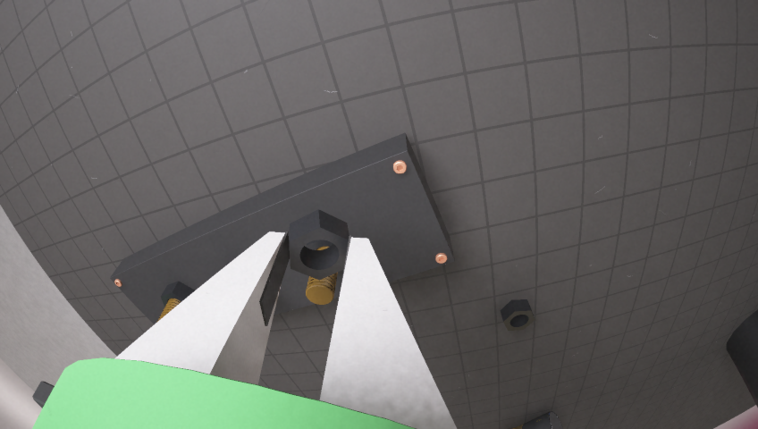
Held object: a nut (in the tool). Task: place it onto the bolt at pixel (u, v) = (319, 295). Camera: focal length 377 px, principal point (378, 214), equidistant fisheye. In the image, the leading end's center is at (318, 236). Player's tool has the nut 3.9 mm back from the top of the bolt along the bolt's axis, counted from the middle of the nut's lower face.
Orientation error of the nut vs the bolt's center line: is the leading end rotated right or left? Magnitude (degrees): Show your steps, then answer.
Leading end at (318, 236)
10 mm back along its center line: (319, 254)
If it were straight, that would be at (313, 254)
The difference has a component of 6.1 px right
At about 3.12 px/mm, that's 6.1 / 3.12 = 2.0 mm
Its rear end leans asin(2.0 / 10) = 12° that way, so its leading end points left
Answer: Left, 12 degrees
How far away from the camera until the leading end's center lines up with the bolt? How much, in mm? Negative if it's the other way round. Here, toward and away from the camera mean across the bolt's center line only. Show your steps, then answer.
Leading end at (318, 236), bolt at (319, 295)
Gap along the axis ≈ 3.9 mm
Pushed straight on, it lands at (319, 229)
Its miss has a component of 64.5 px closer to the camera
Scale that way ≈ 1.95 px/mm
Offset = 64.5 / 1.95 = 33.1 mm
Answer: 33.1
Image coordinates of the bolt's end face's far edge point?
(317, 304)
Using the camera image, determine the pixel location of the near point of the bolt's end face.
(321, 286)
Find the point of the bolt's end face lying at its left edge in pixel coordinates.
(305, 292)
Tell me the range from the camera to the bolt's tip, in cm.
15.4 cm
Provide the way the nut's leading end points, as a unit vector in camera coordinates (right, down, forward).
[-0.17, -0.56, 0.81]
